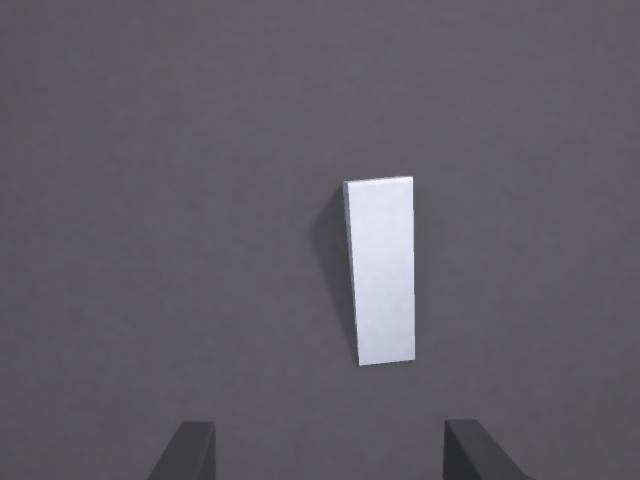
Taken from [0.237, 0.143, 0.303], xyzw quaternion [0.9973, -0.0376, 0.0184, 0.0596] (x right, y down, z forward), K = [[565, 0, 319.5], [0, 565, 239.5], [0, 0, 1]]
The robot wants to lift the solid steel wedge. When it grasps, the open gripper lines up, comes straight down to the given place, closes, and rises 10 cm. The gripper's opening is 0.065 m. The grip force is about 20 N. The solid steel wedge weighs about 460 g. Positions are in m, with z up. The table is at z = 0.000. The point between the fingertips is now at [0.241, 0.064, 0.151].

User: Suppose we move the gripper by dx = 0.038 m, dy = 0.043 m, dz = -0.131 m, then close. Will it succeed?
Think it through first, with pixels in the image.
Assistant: Open fingertips: [319, 237] and [446, 238]
Their height above the table: 0.019 m
Way in: clear.
The fingers overlap it by 0.009 m from their tips.
Width at the pads: 0.032 m
Once gripped, the pads press on it about 5° from head-on.
Weight: about 460 g
Center of mass: [379, 249], 0.007 m horizontally from the middle of where it's gripped
The pads can hold that.
Answer: Yes.

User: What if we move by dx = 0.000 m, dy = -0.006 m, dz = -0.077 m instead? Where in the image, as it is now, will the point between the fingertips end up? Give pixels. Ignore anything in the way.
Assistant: [320, 374]

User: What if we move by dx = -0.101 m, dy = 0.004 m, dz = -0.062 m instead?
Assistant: [59, 385]

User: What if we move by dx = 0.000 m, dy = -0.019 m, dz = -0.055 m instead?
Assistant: [325, 427]

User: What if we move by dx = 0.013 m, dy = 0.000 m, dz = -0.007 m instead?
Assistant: [371, 435]

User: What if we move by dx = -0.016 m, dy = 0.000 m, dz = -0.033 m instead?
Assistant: [278, 407]

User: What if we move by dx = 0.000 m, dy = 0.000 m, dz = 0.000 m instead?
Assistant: [329, 451]

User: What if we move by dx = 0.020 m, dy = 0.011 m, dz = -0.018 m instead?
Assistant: [386, 384]
